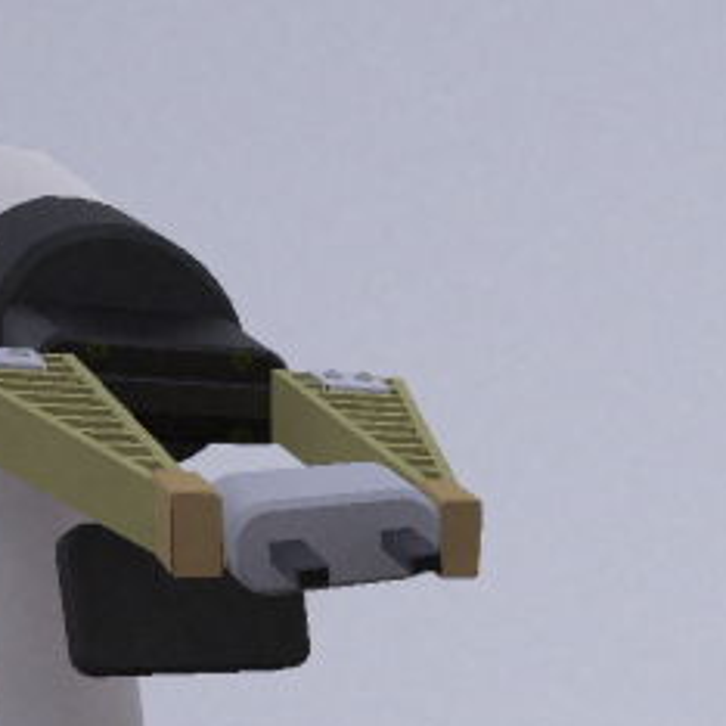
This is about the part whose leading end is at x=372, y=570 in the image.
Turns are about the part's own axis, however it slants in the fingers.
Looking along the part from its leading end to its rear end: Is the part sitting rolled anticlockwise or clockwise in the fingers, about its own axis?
Anticlockwise

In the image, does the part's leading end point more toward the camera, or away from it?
Toward

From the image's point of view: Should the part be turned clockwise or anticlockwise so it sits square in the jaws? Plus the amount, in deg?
7° clockwise

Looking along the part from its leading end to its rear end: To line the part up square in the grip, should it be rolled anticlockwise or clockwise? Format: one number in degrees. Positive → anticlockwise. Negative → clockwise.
-7
